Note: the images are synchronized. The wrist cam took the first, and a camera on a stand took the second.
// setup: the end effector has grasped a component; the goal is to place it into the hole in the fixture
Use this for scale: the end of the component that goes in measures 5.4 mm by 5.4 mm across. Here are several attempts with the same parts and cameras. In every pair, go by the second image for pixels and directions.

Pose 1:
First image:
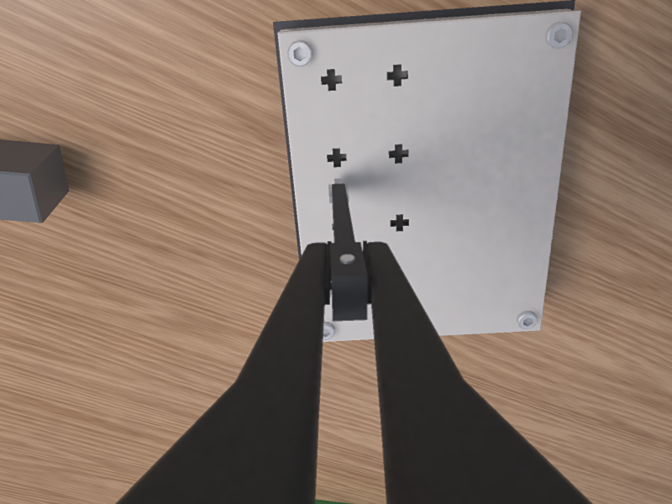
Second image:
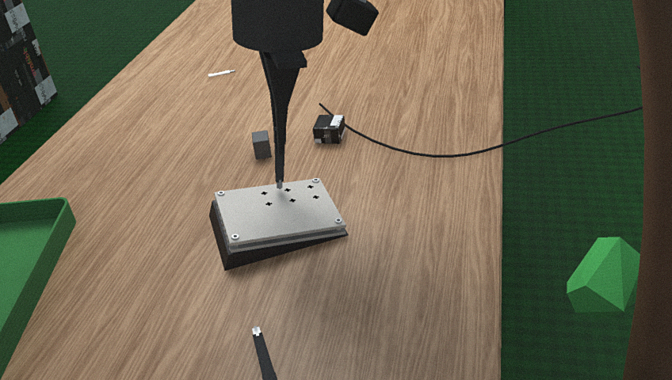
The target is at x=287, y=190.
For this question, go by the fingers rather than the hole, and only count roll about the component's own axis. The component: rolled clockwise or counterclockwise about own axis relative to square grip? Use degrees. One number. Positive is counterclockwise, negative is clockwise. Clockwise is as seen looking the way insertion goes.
0
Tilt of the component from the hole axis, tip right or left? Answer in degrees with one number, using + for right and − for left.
-1
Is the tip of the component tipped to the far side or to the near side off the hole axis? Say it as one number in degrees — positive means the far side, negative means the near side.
2
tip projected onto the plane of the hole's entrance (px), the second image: x=279, y=191
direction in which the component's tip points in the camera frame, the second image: [-0.06, 0.82, 0.57]

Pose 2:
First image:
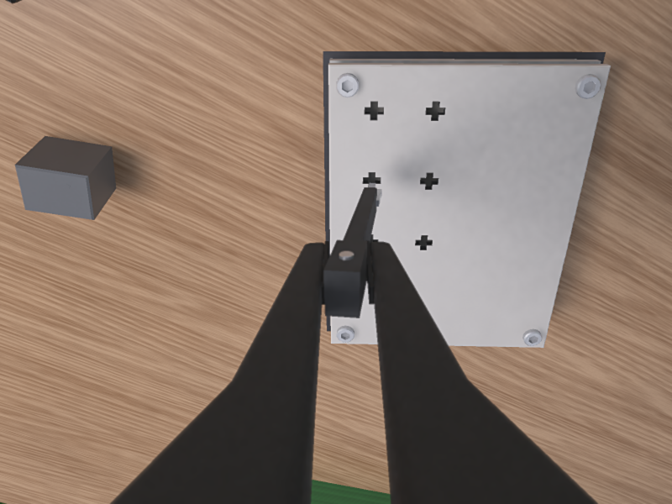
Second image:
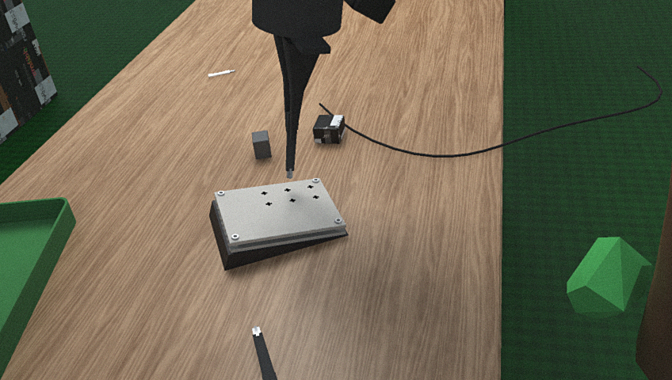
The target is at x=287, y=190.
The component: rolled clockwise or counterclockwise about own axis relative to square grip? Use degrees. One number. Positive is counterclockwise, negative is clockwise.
0
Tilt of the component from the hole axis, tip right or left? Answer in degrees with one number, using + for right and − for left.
-3
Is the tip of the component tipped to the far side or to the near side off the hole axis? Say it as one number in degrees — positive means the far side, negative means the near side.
-8
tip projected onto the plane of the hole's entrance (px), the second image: x=289, y=189
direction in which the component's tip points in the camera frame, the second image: [-0.08, 0.91, 0.42]

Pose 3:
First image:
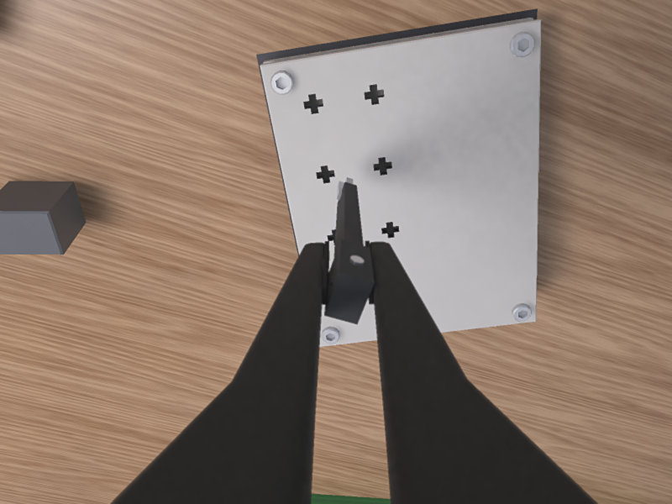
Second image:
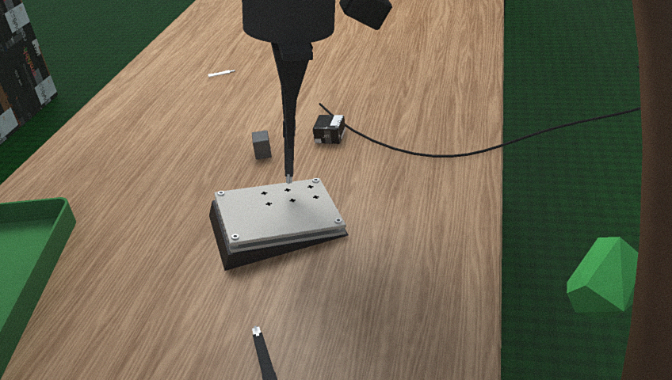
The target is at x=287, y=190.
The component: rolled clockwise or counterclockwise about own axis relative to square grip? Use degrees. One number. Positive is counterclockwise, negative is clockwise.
-19
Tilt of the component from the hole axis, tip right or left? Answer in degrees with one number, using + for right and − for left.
0
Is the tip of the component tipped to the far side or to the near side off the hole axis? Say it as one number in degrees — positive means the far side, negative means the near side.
0
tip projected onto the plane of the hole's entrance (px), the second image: x=289, y=193
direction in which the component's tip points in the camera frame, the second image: [-0.04, 0.84, 0.54]

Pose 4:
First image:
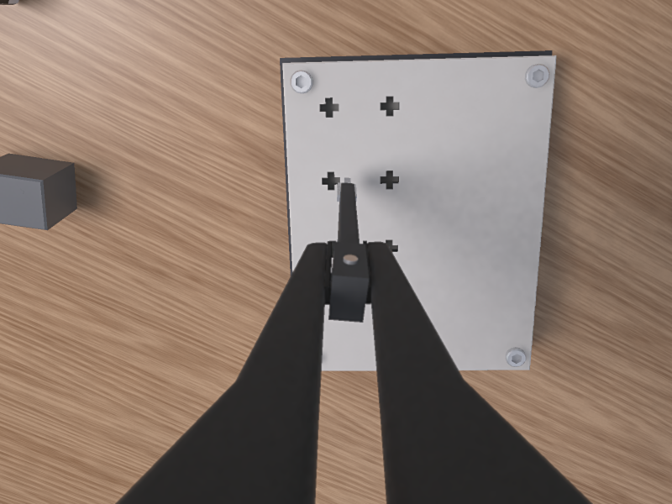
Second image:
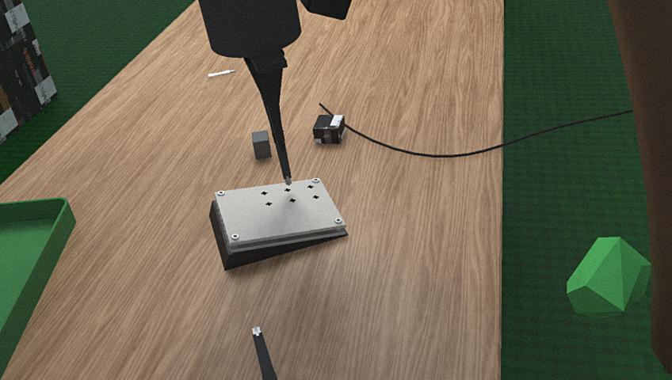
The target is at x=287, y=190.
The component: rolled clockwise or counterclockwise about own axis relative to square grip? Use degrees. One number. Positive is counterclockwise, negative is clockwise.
-6
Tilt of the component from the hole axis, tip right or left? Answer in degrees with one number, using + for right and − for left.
10
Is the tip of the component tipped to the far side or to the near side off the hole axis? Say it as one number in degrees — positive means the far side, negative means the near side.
4
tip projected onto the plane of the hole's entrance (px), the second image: x=288, y=192
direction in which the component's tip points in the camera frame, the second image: [0.13, 0.79, 0.60]
